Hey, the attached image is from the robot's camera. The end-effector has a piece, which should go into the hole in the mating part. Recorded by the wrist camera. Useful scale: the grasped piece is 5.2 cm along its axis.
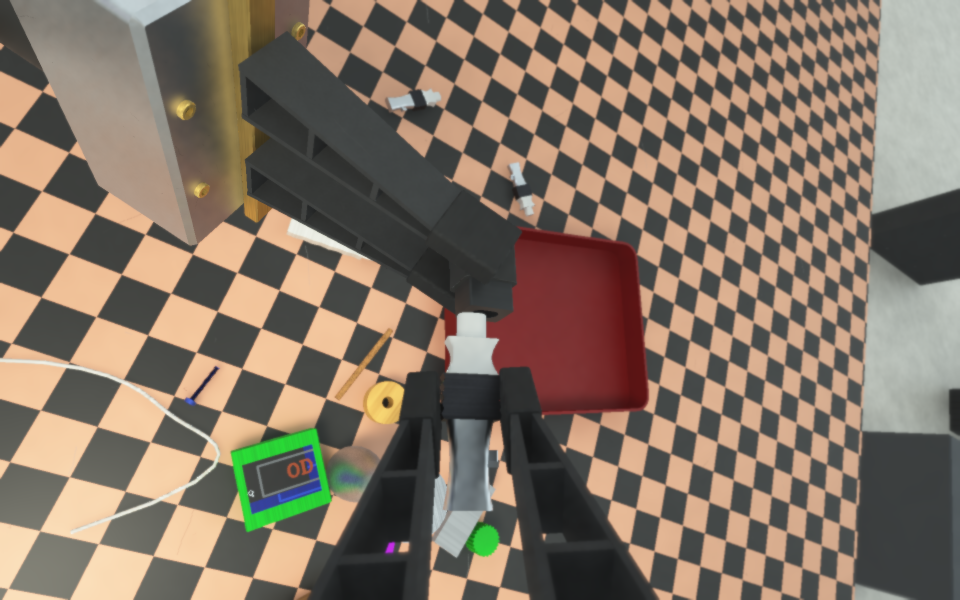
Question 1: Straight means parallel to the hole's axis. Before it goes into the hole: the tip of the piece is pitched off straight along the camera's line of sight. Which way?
Toward the lens
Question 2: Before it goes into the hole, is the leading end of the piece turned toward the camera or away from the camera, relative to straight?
toward
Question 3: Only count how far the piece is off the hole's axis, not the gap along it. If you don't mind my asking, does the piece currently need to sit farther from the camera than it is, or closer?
farther
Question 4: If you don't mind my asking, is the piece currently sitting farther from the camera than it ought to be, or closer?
closer
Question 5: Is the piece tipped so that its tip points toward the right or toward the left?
Its tip points toward the right.
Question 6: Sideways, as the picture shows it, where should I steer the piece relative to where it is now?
Further right
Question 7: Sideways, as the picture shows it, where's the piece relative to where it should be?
Too far left
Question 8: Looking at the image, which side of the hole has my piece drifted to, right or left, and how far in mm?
Left, 3.7 mm
